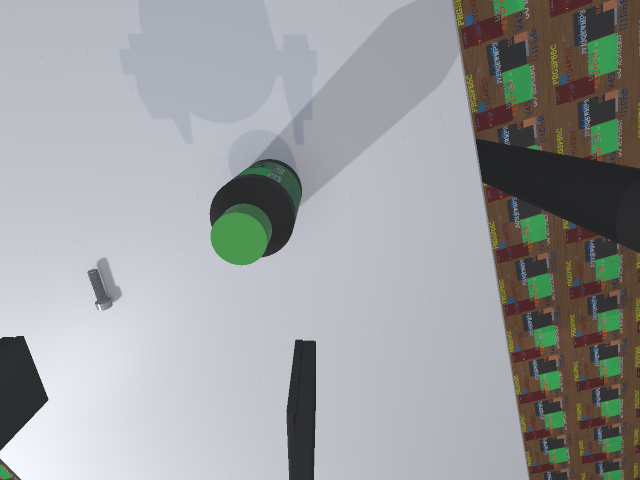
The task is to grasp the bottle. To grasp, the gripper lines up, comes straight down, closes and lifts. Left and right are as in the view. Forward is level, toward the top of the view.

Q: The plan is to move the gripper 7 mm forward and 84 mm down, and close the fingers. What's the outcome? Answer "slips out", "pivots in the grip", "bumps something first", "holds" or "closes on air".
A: holds

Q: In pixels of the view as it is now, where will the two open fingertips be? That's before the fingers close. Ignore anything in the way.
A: (169, 235) and (309, 236)
